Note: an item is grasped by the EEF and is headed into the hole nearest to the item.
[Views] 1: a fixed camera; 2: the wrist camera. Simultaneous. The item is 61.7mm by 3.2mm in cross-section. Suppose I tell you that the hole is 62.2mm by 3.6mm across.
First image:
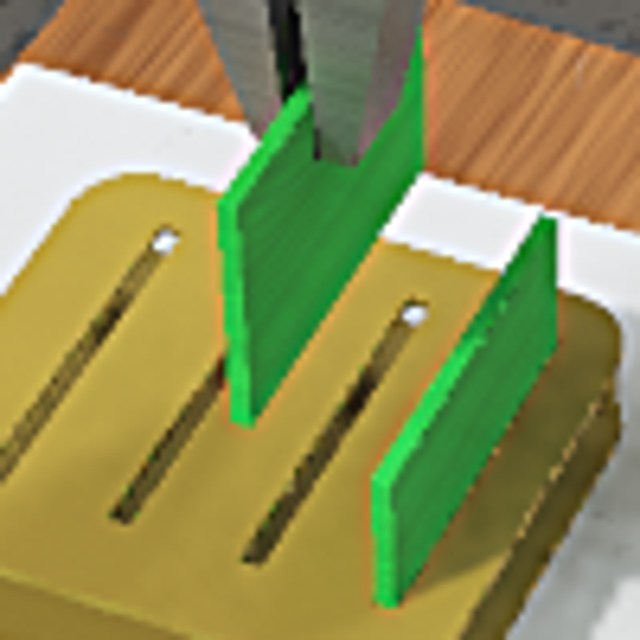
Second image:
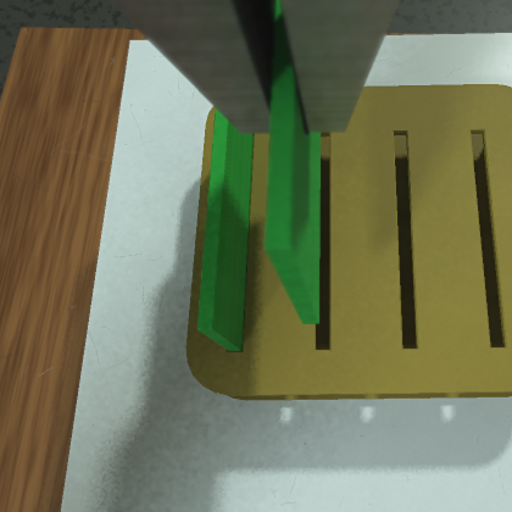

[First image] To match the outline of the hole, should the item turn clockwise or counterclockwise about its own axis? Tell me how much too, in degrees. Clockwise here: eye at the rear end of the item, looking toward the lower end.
0.0 deg
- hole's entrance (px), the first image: (338, 426)
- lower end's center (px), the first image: (332, 291)
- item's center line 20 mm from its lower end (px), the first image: (327, 189)
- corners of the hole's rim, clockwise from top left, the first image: (410, 295), (431, 301), (261, 565), (239, 558)
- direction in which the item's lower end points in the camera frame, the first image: [0.03, 0.67, 0.74]
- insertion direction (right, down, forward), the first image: [0.03, 0.67, 0.74]
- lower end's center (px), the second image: (312, 183)
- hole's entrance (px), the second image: (322, 233)
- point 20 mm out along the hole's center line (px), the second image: (316, 200)
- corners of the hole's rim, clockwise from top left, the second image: (317, 132), (329, 132), (329, 349), (314, 349)
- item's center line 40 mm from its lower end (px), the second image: (287, 49)
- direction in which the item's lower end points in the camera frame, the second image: [0.01, 0.30, 0.95]
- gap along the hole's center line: 28 mm
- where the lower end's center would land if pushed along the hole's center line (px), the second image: (322, 233)
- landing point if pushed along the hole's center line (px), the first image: (338, 427)
